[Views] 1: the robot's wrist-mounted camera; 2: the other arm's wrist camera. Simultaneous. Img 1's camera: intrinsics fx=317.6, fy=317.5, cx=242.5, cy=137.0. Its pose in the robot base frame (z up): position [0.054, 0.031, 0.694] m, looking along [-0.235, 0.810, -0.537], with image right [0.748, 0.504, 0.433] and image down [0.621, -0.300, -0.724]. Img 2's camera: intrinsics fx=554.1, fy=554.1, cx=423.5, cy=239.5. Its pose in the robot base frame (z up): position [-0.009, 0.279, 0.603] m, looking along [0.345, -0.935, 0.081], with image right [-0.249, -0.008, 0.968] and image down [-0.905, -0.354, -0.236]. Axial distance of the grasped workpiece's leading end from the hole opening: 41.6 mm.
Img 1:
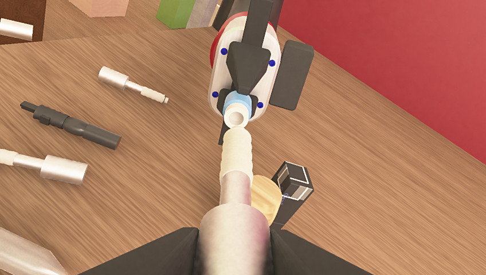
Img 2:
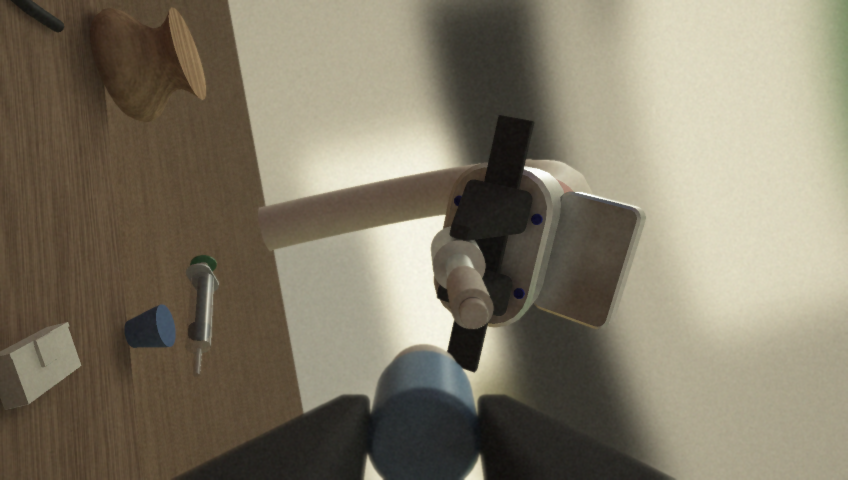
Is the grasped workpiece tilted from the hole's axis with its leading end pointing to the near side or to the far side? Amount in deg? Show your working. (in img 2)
Leading end at (474, 315)
50 mm back along its center line: (459, 269)
If it were straight, that would be at (461, 275)
The difference has a component of 6.2 px to the near side
At about 2.82 px/mm, that's 6.2 / 2.82 = 2.2 mm
Its back end leans asin(2.2 / 50) = 3° that way, so its leading end points to the far side
So: Far side, 3°
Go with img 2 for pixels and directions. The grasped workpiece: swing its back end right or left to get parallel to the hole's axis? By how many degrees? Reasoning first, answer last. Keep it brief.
Leading end at (474, 315)
50 mm back along its center line: (459, 269)
If it were straight, that would be at (461, 275)
The difference has a component of 0.5 px left
At about 2.88 px/mm, that's 0.5 / 2.88 = 0.2 mm
Its back end leans asin(0.2 / 50) = 0° that way
So: 0°
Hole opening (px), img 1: (236, 118)
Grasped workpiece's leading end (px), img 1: (237, 133)
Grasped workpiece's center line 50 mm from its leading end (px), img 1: (235, 217)
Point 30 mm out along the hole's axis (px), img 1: (232, 145)
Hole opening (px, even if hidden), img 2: (423, 379)
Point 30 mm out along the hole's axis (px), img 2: (423, 329)
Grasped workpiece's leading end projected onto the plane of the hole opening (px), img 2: (494, 378)
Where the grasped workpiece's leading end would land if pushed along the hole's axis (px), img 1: (241, 97)
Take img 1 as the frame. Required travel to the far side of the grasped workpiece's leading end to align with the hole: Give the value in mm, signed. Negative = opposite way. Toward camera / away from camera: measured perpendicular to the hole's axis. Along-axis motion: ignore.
13.0
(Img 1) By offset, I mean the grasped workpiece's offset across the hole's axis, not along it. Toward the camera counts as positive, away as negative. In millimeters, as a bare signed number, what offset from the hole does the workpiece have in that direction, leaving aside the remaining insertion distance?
13.0
